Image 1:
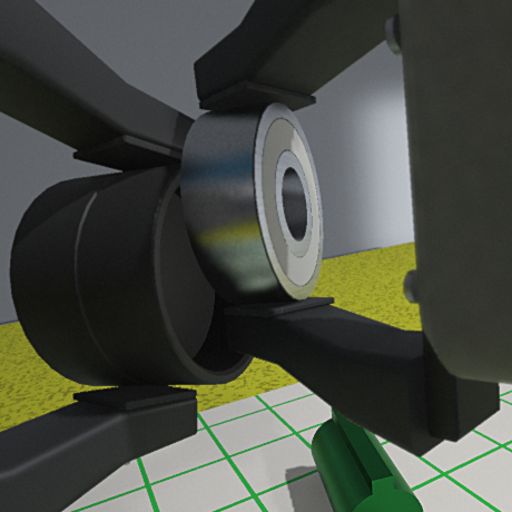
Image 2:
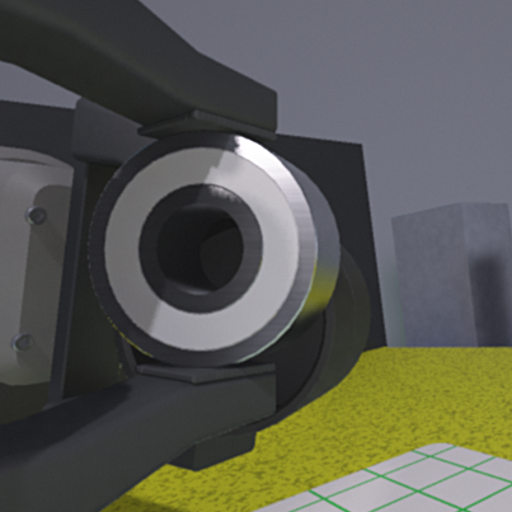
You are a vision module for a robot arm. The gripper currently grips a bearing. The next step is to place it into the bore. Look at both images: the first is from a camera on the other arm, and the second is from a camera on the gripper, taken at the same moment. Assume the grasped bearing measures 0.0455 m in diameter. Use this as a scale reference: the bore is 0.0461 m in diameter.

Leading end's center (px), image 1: x=234, y=211
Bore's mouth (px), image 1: x=223, y=274
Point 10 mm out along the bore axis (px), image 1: x=262, y=271
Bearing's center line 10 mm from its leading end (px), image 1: x=273, y=207
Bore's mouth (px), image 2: x=221, y=320
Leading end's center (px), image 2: x=238, y=253
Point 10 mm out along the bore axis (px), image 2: x=196, y=323
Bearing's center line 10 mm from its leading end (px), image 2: x=214, y=250
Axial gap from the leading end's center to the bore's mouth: 2.3 mm
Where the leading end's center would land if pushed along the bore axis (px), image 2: x=242, y=254
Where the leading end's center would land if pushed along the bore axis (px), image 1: x=226, y=212

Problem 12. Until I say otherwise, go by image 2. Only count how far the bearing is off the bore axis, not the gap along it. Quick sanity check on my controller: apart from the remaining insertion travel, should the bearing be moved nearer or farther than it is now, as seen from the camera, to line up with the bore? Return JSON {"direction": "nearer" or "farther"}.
{"direction": "farther"}

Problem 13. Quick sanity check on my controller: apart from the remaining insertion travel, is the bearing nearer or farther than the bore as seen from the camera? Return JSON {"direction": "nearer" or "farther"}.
{"direction": "nearer"}

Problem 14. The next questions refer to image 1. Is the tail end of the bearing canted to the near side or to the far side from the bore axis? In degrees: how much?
1° to the far side
